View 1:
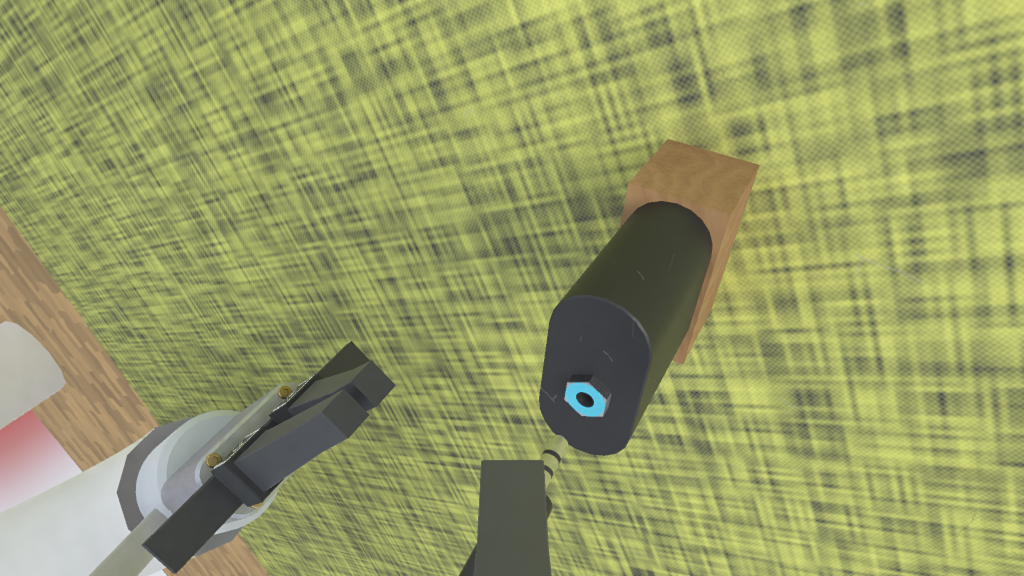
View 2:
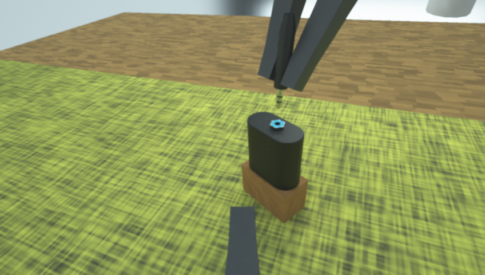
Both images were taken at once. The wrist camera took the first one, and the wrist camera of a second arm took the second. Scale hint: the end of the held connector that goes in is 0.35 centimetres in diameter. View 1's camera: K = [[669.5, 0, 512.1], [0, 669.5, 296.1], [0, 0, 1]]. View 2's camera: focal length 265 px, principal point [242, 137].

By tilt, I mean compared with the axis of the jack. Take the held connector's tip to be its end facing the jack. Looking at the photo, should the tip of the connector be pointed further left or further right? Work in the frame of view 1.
It should be pointed further right.
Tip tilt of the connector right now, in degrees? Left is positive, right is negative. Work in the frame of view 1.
+4°
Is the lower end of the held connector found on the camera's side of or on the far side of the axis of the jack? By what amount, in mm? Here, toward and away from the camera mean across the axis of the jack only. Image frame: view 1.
0 mm
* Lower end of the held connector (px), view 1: [560, 439]
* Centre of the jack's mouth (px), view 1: [585, 399]
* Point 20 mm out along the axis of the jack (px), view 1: [539, 470]
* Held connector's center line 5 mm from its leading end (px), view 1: [550, 459]
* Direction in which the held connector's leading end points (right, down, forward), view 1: [0.43, -0.58, 0.69]
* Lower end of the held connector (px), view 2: [278, 107]
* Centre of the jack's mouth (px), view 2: [277, 123]
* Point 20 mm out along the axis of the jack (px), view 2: [278, 95]
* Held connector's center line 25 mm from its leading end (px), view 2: [282, 68]
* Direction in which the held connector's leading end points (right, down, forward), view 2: [-0.02, 0.81, 0.58]
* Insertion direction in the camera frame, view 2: [0.05, 0.81, 0.59]
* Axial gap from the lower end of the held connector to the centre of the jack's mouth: 12 mm
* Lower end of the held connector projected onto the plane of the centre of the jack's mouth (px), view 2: [277, 123]
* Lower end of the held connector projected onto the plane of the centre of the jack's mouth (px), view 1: [585, 400]
